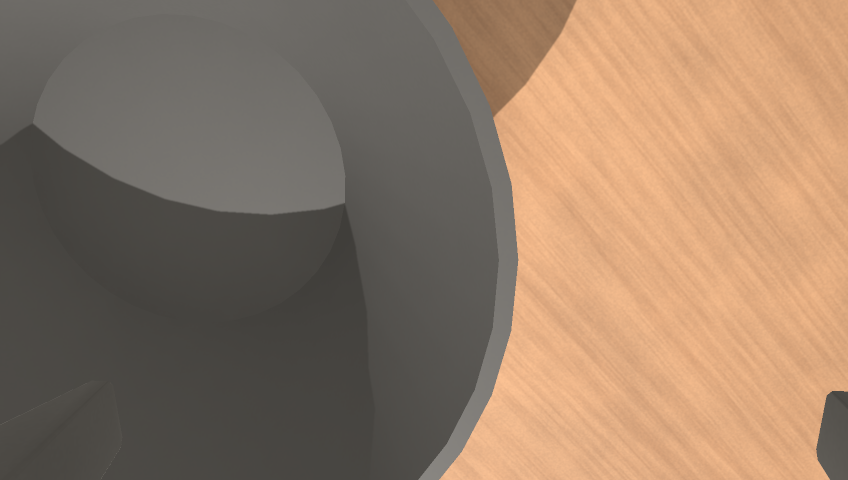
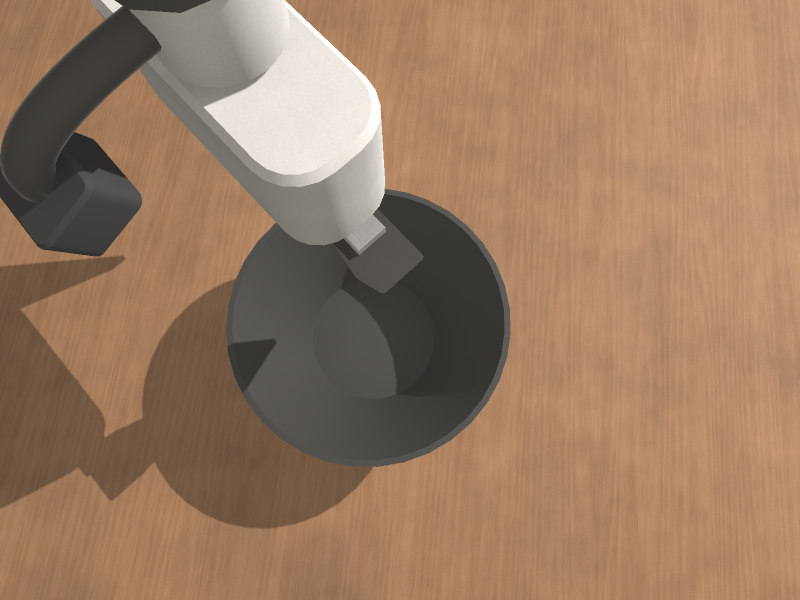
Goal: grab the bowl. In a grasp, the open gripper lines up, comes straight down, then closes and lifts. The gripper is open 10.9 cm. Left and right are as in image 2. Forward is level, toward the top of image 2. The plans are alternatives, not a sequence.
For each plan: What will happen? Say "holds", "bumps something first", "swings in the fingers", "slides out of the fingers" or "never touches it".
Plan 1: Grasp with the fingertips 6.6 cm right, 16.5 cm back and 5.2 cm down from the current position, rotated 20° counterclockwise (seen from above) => bumps something first
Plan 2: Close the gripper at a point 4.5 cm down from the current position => swings in the fingers
